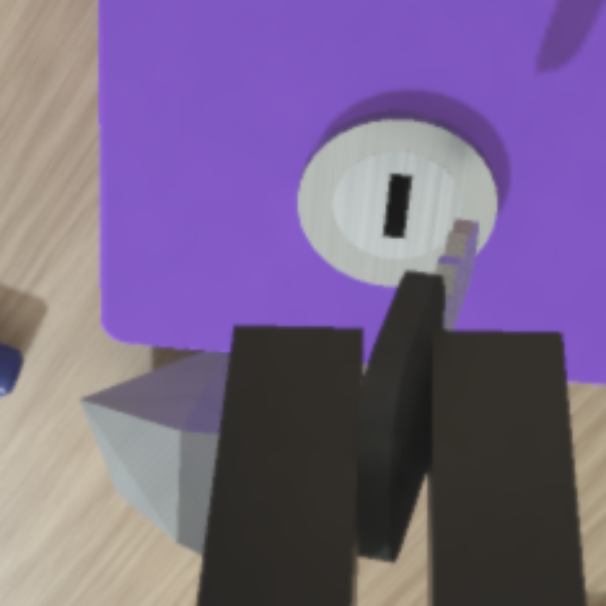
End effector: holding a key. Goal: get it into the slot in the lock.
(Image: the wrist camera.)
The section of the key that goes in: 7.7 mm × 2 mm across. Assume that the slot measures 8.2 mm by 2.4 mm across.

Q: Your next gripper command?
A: Swing the key's rear end 12 degrees right and 3 degrees farther from the camera, pivoting on its leading end. Roll it 5 degrees clockwise, as seen from its rear end. Shift the key 7 mm left and 2 mm farther from the camera. Then push it straight in.
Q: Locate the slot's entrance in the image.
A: (397, 206)
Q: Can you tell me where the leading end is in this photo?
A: (469, 230)
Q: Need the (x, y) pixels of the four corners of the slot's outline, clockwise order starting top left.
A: (390, 172), (413, 175), (404, 238), (382, 236)
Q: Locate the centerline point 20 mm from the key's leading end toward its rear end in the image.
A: (427, 343)
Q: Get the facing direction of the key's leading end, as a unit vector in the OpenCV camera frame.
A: [0.22, -0.57, 0.79]
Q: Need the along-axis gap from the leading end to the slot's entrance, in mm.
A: 8
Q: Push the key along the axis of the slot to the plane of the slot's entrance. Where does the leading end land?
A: (467, 186)
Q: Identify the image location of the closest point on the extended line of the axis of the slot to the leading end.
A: (396, 250)
